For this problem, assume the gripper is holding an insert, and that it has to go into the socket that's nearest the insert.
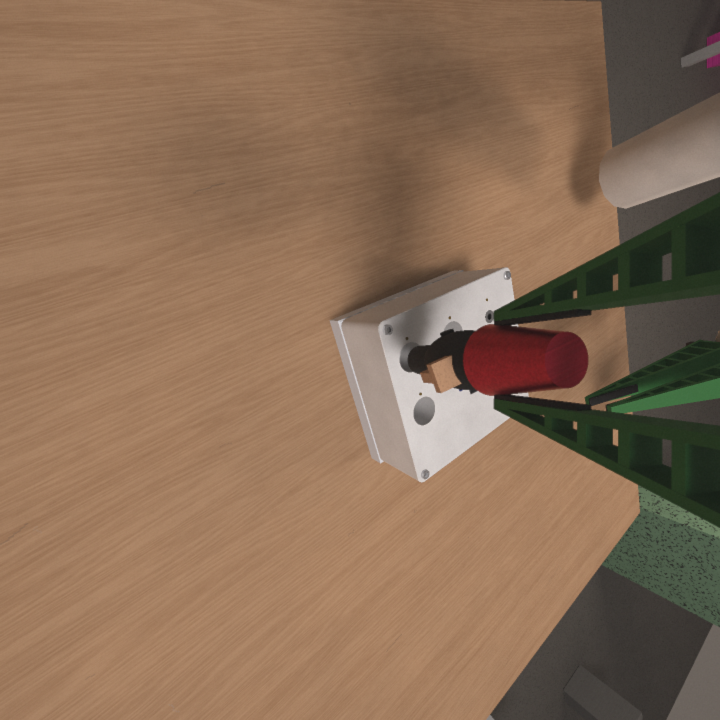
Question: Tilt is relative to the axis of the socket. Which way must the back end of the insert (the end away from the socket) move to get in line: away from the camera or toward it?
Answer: Away from the camera
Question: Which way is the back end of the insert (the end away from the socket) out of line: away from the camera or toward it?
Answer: Toward it
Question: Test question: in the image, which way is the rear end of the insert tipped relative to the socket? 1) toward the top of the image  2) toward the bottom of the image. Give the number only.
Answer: 1
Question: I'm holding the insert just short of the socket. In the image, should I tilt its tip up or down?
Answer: Up
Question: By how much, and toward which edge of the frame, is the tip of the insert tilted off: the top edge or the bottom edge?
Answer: 5° toward the bottom edge
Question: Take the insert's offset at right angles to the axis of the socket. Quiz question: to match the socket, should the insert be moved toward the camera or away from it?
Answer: Away from it
